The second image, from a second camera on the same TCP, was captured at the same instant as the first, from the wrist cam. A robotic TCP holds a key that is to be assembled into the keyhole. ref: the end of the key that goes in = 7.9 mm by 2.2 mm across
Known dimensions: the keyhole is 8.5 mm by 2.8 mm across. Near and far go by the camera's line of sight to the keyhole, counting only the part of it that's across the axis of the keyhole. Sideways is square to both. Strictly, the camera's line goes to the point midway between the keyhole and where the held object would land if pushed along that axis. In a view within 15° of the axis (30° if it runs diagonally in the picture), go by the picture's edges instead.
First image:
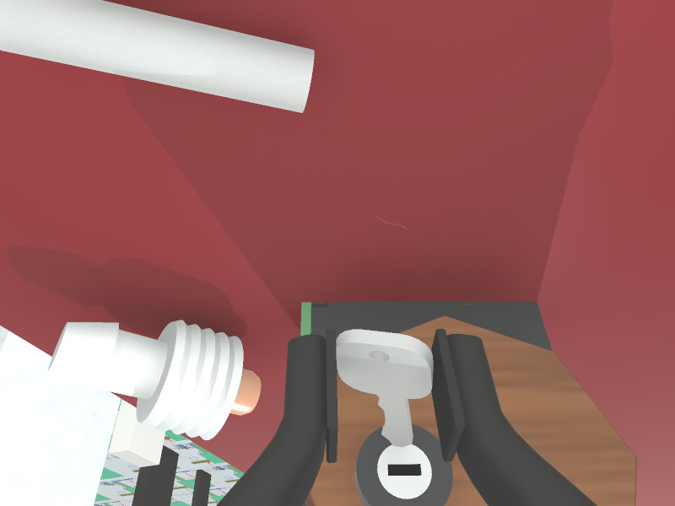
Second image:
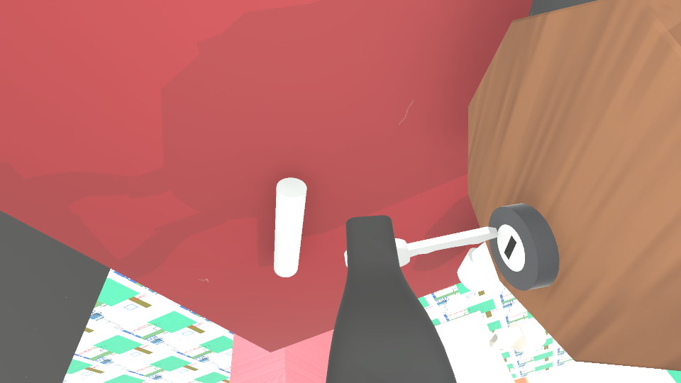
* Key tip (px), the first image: (398, 442)
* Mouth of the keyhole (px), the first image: (404, 469)
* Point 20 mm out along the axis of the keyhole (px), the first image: (415, 442)
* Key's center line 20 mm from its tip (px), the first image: (391, 406)
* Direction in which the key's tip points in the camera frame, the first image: [0.16, 0.69, 0.71]
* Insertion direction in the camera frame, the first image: [-0.02, 0.63, 0.77]
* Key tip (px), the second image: (496, 232)
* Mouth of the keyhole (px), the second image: (510, 247)
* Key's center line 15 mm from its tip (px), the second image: (448, 242)
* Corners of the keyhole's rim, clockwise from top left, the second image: (511, 235), (516, 242), (508, 260), (504, 252)
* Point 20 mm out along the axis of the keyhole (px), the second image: (444, 259)
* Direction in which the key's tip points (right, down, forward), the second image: [0.96, -0.23, -0.13]
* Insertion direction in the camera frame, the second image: [0.99, -0.16, 0.05]
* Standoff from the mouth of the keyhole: 0.4 mm
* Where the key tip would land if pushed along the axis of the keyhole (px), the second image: (497, 232)
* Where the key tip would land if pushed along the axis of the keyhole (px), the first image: (398, 443)

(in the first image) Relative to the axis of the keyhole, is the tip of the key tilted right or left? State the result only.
Right

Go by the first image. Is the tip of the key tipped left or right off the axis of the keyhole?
Right

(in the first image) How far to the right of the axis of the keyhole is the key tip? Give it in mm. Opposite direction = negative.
-3.7

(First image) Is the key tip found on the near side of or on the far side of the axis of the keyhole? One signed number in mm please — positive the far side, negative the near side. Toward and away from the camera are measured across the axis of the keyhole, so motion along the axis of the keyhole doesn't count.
5.8

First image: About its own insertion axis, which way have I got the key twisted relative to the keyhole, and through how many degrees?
Clockwise, through 15 degrees.

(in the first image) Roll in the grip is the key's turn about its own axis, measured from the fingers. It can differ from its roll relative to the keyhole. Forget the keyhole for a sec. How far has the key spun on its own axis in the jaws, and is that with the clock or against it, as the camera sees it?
15 degrees with the clock

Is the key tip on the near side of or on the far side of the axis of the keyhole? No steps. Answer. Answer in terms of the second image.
Far side

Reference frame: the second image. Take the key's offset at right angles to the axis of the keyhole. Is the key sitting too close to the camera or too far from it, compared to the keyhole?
Too far

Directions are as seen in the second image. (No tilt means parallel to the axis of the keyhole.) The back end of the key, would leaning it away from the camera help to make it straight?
No
